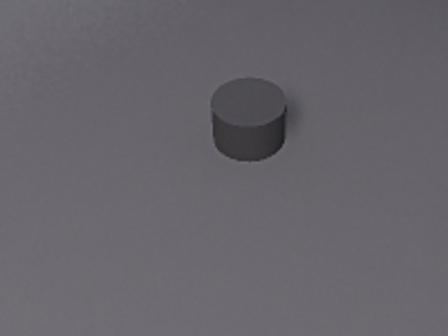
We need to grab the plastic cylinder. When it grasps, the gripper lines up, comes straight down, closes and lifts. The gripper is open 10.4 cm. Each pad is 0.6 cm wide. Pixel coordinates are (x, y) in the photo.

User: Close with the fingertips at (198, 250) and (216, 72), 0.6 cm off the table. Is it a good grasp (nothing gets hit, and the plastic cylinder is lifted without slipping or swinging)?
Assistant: No.
